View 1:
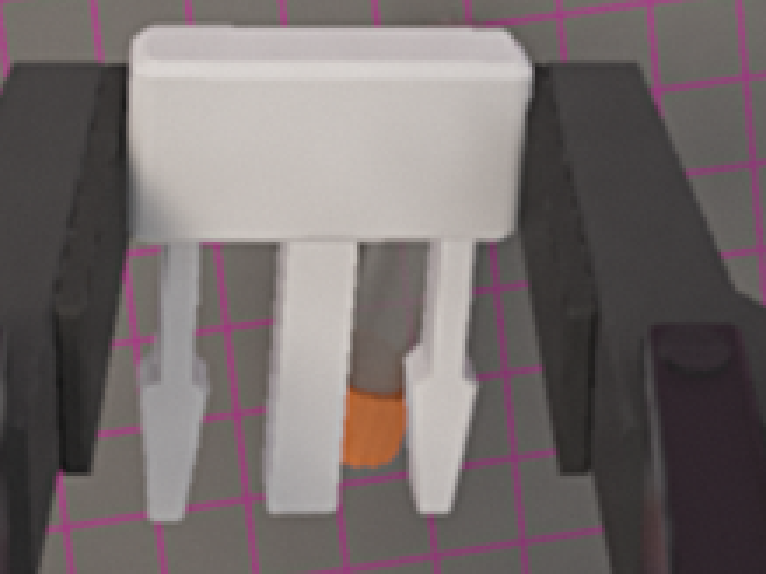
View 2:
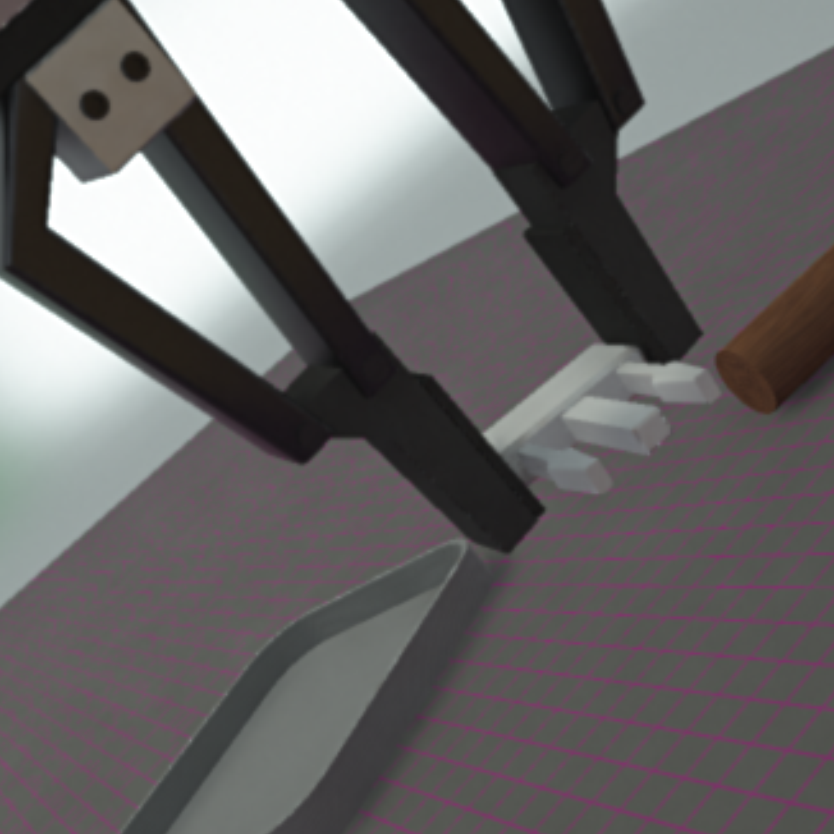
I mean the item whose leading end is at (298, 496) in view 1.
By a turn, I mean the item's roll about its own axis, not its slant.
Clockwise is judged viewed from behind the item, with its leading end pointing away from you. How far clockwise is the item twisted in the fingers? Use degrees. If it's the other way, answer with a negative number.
-7
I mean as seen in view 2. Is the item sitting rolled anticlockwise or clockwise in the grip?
Clockwise
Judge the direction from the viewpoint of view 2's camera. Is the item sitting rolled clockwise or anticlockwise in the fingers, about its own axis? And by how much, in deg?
7° clockwise
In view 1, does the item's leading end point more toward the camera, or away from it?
Away
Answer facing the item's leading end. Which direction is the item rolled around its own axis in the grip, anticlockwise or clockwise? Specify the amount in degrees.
7° clockwise
